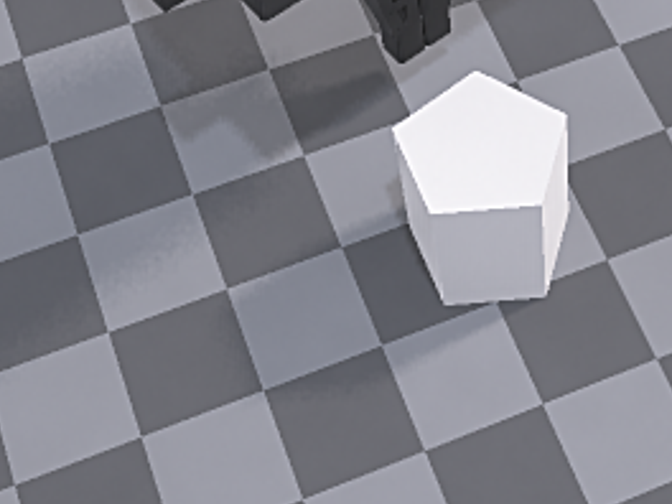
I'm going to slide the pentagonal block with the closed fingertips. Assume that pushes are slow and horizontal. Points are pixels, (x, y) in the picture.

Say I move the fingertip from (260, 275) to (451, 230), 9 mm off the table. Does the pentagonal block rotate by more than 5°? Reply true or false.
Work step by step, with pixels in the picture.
In the picture, it goes mostly right.
The center of mass is at (486, 195). Projected to the push's height, it's at (488, 222).
The push's line passes through the center of mass.
Pushing right, through the center of mass, slides it with almost no turn.
Answer: false
